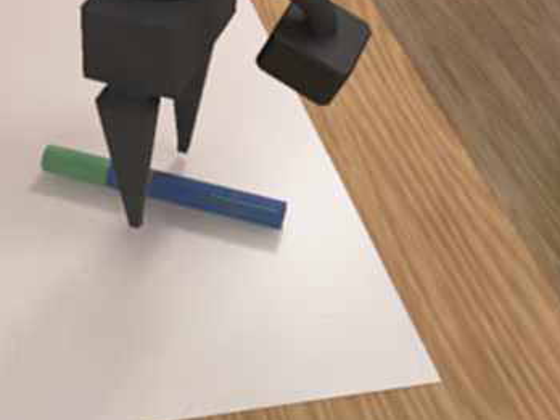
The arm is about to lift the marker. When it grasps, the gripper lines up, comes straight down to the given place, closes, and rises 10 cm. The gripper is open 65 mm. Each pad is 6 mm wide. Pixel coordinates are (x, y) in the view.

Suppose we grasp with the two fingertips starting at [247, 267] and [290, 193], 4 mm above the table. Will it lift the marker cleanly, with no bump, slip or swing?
Yes
